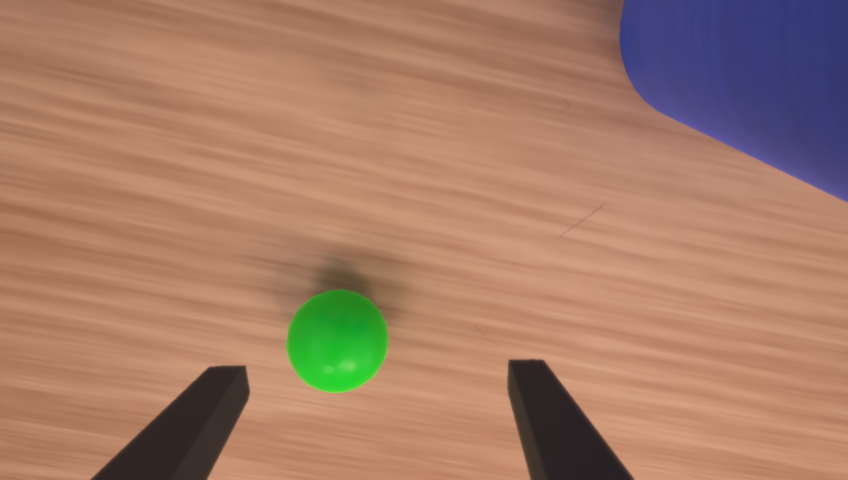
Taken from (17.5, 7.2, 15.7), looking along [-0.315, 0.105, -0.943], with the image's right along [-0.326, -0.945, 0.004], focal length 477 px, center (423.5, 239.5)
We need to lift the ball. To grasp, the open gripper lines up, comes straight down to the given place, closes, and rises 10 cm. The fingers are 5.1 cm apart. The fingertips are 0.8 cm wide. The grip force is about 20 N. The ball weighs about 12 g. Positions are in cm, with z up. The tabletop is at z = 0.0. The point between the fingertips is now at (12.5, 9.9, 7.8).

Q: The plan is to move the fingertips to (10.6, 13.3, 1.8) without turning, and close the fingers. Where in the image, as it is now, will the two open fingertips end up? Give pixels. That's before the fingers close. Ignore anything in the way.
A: (242, 344) and (394, 340)

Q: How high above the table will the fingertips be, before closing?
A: 1.8 cm

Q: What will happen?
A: It's held firmly, and lifts cleanly.
